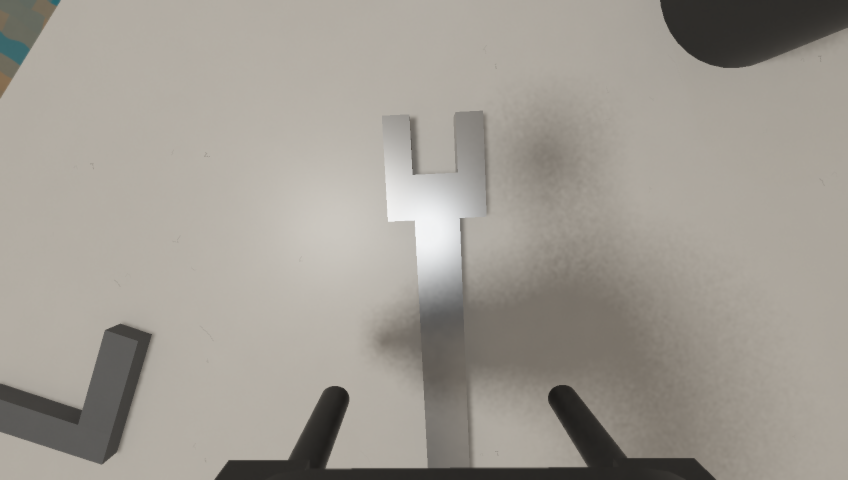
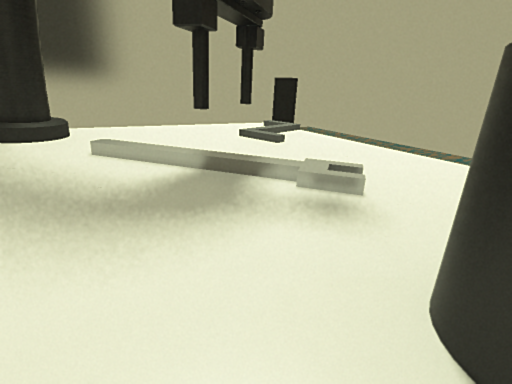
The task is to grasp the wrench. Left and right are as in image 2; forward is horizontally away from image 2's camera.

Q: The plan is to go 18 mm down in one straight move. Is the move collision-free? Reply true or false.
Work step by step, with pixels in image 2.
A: Path of the gripper's tip: (227, 105) to (226, 127)
Height above the table: 56 mm to 38 mm
Nothing is in the way.
Answer: true
